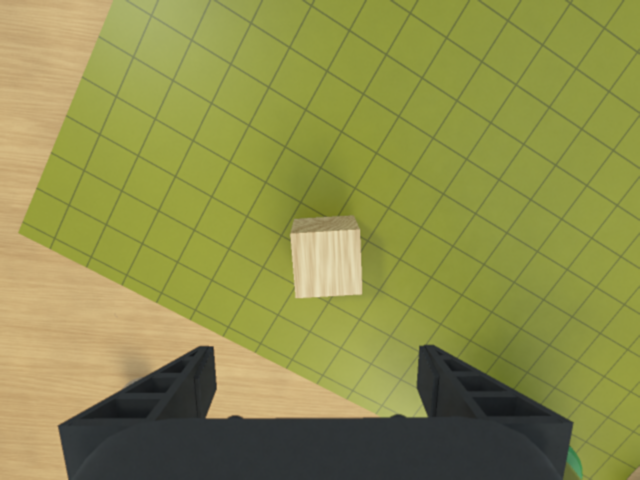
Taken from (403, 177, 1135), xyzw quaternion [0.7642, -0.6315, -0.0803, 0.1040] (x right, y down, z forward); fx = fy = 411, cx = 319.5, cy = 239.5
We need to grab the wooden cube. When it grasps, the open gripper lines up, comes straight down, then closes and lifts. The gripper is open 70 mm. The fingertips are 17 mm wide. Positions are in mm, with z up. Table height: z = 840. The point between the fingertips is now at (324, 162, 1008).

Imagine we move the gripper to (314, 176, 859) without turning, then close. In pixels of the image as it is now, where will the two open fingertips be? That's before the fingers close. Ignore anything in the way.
(245, 259) and (344, 258)

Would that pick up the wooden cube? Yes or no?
No

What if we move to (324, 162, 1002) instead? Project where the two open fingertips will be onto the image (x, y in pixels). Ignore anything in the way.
(219, 358) and (413, 357)

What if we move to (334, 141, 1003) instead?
(281, 345) and (477, 345)
